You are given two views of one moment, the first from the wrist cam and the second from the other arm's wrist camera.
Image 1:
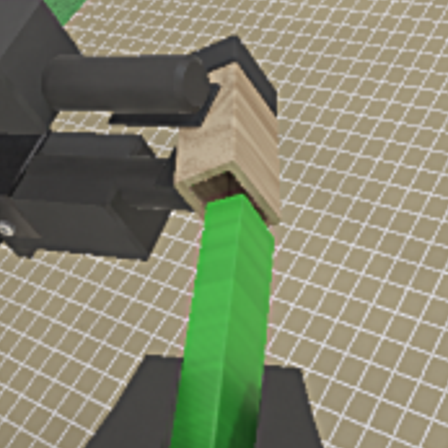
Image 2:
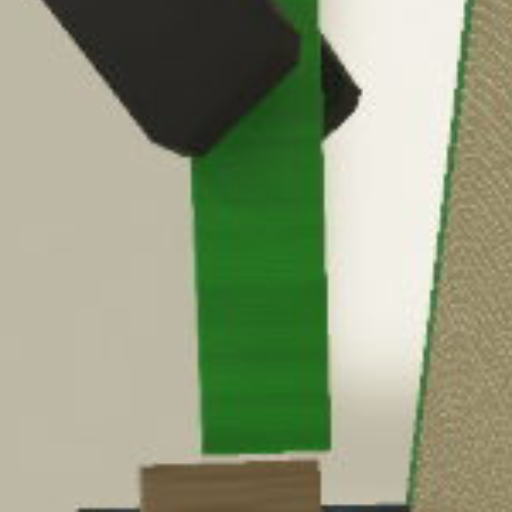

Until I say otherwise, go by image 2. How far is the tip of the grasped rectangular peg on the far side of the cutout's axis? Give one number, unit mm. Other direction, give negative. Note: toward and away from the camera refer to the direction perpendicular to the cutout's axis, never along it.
0.7

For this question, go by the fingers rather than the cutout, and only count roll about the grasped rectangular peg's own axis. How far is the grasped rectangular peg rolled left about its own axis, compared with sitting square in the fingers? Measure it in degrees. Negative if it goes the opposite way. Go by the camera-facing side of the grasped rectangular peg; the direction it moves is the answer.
-29

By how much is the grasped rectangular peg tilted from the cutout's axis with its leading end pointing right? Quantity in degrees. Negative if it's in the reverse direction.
0

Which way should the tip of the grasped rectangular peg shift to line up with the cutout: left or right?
Left

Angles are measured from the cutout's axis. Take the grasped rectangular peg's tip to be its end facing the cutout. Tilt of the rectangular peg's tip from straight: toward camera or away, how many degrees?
Away, 6°

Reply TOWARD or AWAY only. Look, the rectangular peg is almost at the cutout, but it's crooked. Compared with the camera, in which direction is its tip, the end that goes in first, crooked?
AWAY

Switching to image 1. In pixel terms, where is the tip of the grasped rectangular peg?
(241, 222)

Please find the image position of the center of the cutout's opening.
(228, 203)

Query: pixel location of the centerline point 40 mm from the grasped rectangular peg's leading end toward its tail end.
(216, 429)

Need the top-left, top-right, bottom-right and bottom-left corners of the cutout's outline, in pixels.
(187, 187), (229, 170), (268, 219), (227, 235)

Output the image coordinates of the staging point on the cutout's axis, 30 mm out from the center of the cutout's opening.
(225, 345)

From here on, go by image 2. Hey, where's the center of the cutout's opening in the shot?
(225, 463)

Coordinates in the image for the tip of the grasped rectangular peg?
(264, 451)

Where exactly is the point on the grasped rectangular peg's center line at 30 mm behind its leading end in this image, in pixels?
(255, 177)

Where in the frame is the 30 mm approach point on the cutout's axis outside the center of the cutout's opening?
(215, 195)

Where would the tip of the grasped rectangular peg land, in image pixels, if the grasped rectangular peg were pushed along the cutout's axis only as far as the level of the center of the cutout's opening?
(265, 461)

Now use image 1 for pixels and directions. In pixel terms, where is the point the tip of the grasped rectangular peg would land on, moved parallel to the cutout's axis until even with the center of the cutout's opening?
(241, 217)
